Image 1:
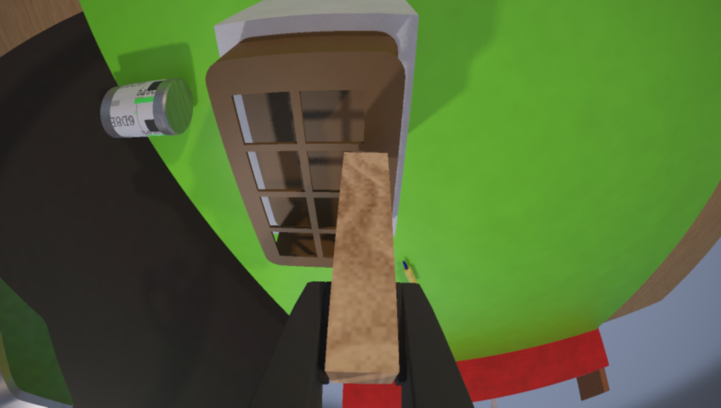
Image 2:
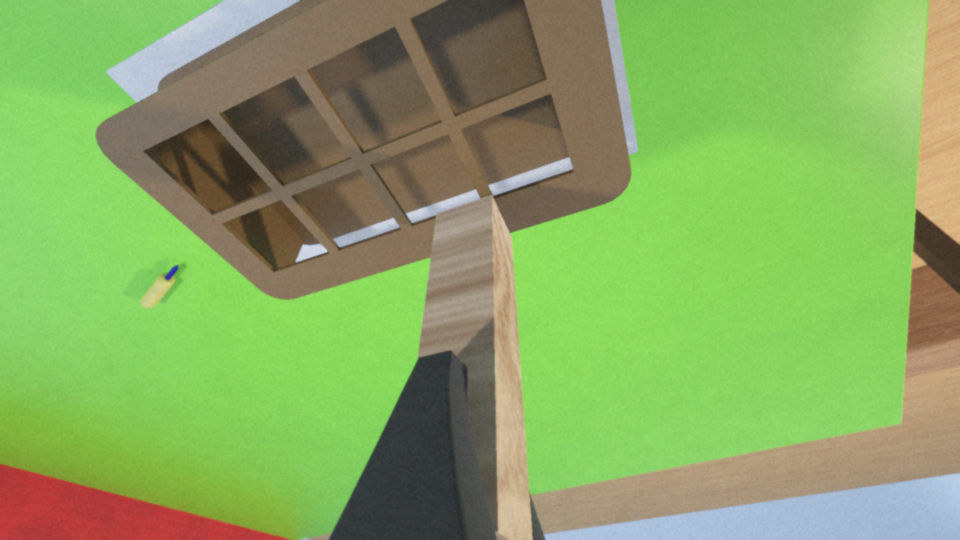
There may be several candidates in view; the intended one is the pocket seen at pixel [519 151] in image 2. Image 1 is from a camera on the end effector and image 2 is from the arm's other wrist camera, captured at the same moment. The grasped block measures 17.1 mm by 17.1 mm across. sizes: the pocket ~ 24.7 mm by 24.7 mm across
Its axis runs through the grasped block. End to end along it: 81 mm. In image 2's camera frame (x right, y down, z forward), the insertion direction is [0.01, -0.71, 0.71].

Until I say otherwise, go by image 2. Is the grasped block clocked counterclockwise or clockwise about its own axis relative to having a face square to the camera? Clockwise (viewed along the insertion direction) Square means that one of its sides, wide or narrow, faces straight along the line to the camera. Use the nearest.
counterclockwise
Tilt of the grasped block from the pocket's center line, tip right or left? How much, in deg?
right, 1°
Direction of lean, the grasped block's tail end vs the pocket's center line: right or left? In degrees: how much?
left, 1°
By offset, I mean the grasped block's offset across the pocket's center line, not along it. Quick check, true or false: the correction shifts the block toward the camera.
True
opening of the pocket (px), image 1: [332, 118]
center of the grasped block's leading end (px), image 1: [365, 169]
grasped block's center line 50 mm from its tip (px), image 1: [363, 277]
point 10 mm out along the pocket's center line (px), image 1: [330, 131]
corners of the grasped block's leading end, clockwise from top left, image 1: [344, 152], [387, 152], [385, 184], [345, 183]
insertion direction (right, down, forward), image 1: [0.01, -0.71, 0.71]
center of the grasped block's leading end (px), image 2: [475, 225]
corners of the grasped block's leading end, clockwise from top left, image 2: [436, 212], [491, 194], [511, 237], [460, 252]
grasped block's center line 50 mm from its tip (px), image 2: [471, 377]
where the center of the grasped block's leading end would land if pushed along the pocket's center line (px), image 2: [475, 207]
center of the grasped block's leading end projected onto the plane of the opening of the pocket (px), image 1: [365, 156]
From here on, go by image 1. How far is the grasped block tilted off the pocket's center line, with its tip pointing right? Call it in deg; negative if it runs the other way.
0
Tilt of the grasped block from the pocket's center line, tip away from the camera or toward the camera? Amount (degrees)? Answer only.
toward, 1°
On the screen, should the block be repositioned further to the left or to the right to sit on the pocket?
It should be repositioned further to the left.
